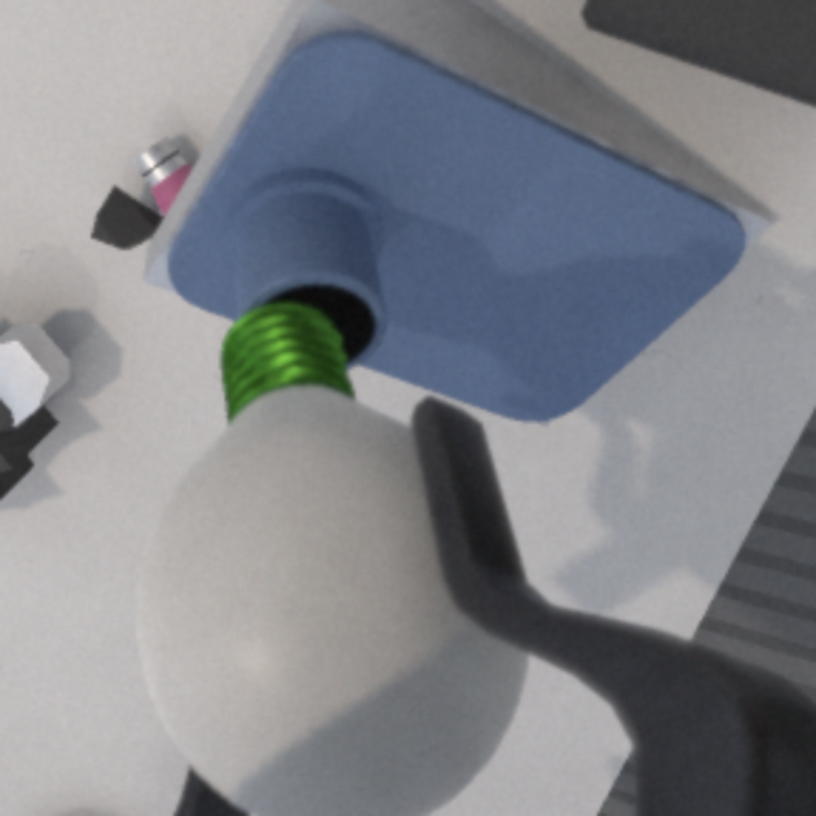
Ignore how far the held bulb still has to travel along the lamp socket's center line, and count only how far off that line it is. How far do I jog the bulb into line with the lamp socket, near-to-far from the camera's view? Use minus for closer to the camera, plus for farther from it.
-1.7 mm
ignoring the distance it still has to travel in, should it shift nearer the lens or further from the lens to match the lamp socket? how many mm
nearer the lens, 1.7 mm
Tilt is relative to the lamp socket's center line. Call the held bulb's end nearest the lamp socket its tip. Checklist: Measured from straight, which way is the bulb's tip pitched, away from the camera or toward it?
The tip is pitched 6° away from the camera.
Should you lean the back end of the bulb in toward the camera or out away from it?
away
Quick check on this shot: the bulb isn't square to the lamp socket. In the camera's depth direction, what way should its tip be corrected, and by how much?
Toward the camera, 6°
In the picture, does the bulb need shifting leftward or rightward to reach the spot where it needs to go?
It needs shifting rightward.
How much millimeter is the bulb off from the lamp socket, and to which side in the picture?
4.9 mm to the left
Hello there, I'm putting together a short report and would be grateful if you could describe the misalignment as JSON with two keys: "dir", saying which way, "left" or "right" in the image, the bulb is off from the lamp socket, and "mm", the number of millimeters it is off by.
{"dir": "left", "mm": 4.9}
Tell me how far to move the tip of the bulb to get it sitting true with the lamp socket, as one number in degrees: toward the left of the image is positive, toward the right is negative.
-5°
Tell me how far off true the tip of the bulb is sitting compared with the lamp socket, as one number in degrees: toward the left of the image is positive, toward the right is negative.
5°
